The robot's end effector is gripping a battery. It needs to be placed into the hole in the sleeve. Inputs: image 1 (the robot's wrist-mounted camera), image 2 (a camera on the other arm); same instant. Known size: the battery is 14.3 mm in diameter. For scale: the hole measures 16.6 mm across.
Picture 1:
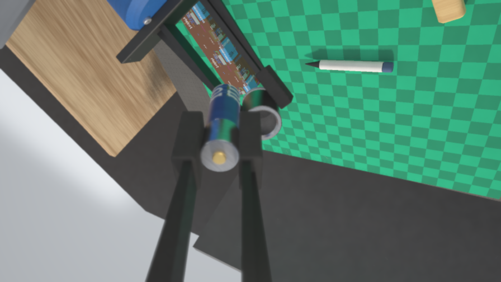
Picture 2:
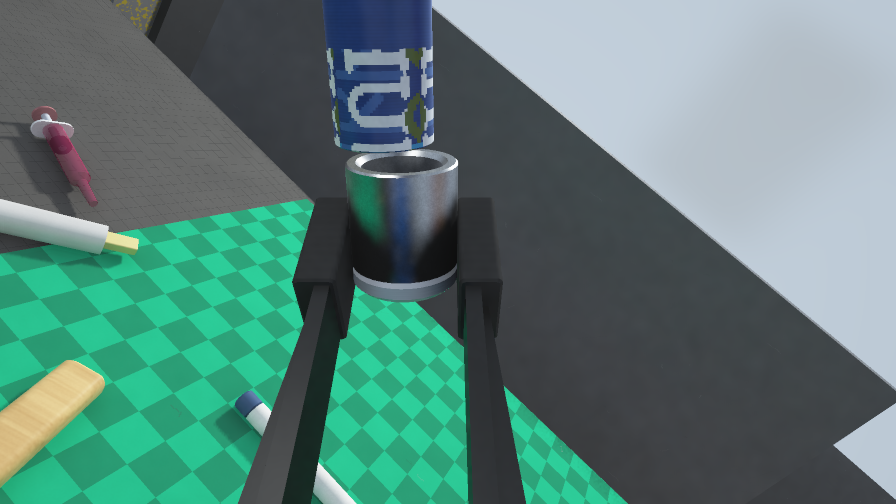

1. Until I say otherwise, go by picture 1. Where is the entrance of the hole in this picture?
(261, 124)
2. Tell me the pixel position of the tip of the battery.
(225, 96)
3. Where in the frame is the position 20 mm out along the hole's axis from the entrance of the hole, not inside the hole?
(263, 144)
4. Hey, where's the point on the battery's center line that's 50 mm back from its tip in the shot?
(219, 156)
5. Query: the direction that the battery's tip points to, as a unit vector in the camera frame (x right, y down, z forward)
[-0.02, -0.55, 0.83]
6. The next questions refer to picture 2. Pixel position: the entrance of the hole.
(401, 160)
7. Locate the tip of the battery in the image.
(384, 143)
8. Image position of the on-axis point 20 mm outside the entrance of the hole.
(398, 56)
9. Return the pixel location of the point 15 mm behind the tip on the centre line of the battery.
(379, 32)
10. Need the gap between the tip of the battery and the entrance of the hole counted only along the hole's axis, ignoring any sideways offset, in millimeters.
9.9 mm
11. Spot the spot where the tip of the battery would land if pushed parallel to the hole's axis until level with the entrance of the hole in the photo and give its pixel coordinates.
(387, 207)
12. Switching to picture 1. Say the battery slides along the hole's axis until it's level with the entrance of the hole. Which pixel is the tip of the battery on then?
(226, 88)
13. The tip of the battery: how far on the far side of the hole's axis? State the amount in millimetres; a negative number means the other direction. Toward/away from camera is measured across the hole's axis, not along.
-21.9
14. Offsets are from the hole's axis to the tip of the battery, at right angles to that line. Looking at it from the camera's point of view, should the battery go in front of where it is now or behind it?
behind
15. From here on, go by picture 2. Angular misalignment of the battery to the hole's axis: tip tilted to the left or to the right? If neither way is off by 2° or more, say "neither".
neither
